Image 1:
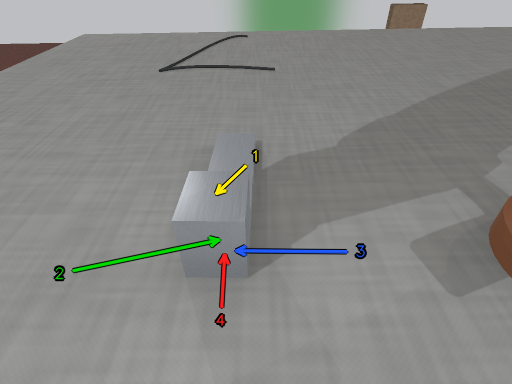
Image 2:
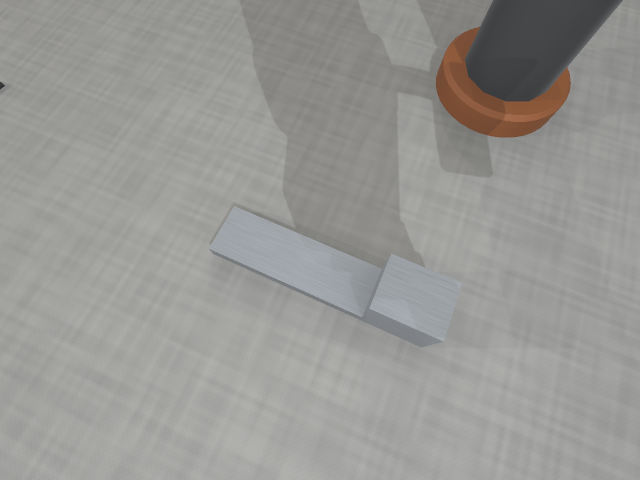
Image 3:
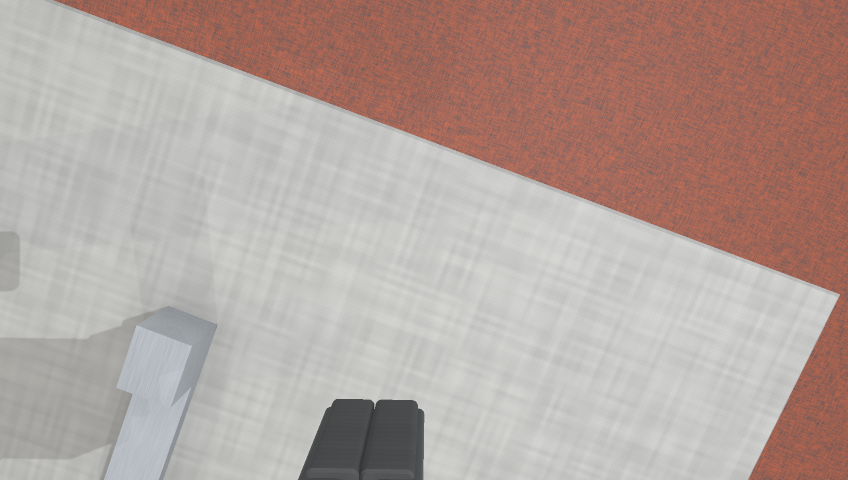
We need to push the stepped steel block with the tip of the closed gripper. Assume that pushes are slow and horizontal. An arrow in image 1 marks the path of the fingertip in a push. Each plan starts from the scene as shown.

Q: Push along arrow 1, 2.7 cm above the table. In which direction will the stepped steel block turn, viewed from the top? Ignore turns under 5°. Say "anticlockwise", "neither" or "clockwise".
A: neither

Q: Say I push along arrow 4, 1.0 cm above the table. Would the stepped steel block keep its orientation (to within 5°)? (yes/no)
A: yes
